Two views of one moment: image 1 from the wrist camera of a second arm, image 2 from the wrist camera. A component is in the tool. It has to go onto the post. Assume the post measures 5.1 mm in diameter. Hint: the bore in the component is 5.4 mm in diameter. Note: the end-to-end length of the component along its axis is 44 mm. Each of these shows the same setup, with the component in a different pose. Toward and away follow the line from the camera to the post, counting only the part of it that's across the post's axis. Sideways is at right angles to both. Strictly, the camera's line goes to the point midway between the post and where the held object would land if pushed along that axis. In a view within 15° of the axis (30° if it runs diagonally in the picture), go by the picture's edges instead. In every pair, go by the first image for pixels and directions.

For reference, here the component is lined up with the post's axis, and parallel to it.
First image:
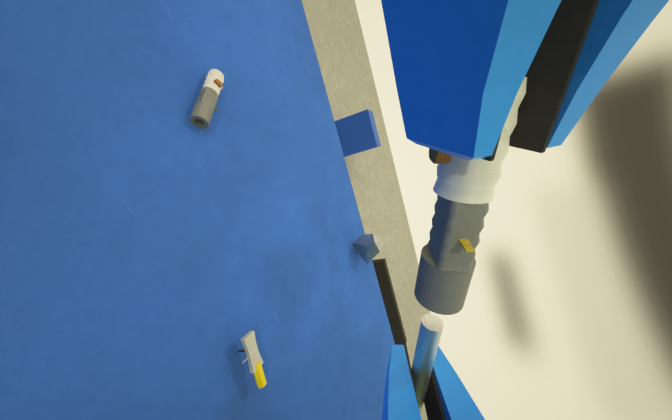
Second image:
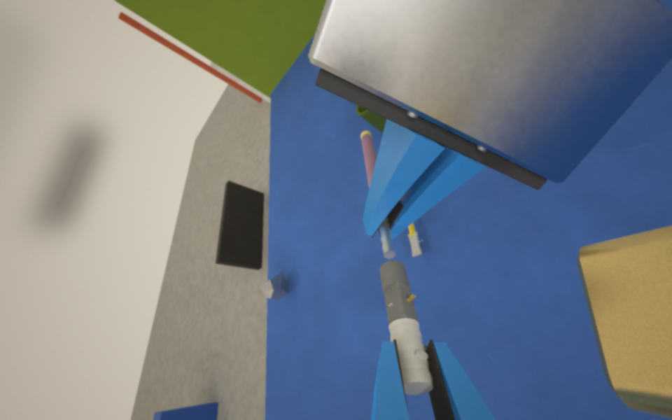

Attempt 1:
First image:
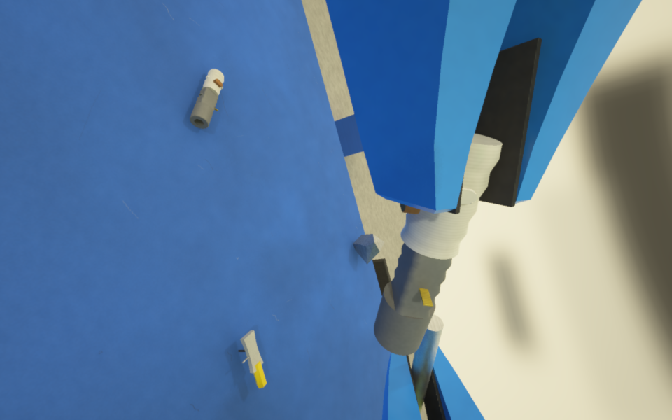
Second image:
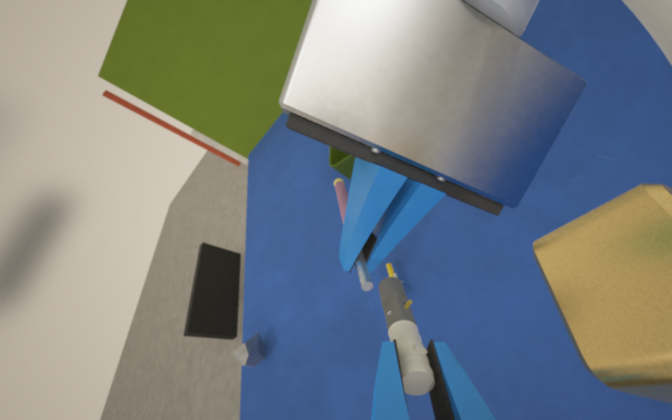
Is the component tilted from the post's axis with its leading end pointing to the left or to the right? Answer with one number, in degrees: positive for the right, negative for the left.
-7
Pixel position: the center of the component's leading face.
(396, 333)
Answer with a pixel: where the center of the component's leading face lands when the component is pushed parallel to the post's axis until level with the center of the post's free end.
(396, 336)
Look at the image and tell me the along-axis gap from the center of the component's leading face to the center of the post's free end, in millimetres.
0.8

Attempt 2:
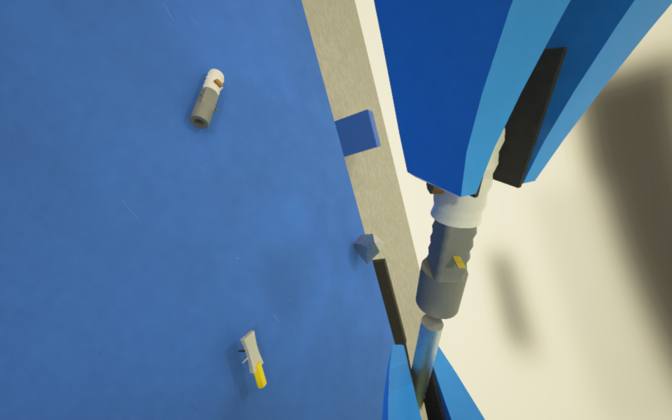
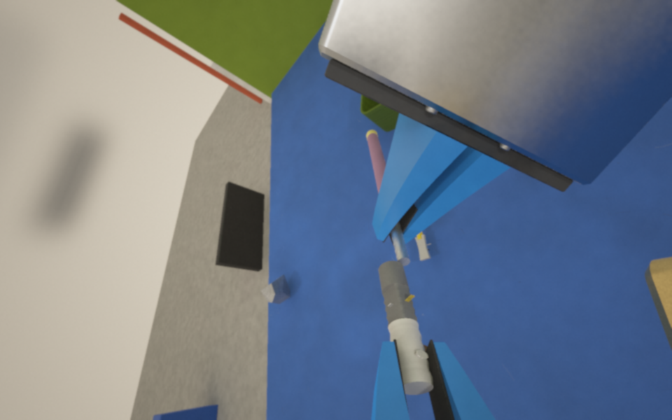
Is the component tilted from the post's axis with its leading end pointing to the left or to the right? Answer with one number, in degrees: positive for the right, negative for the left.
+1
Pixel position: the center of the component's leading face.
(436, 303)
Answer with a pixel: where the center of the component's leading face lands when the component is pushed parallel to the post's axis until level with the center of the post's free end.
(436, 303)
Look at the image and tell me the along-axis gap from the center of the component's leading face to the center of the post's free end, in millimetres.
0.2
